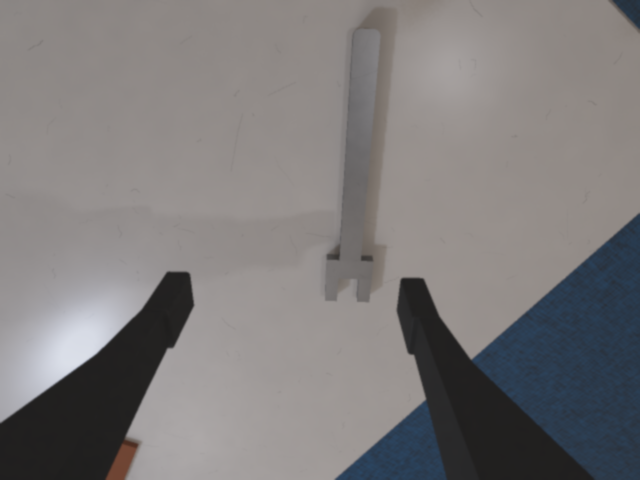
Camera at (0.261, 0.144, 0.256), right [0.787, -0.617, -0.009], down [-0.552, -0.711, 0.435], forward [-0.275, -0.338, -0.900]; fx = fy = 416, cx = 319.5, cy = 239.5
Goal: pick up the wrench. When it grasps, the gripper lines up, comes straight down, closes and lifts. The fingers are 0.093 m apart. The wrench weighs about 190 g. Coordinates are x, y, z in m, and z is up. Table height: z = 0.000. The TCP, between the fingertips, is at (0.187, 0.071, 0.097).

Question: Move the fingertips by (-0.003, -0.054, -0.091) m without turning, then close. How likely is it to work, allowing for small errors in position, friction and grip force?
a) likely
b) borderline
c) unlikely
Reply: b

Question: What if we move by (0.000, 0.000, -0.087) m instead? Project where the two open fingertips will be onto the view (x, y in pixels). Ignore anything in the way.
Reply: (231, 215) and (376, 219)

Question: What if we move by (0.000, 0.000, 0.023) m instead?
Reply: (176, 322) and (407, 327)

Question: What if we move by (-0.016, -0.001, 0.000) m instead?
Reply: (170, 309) and (370, 314)

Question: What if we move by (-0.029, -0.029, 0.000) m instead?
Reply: (192, 359) and (380, 364)
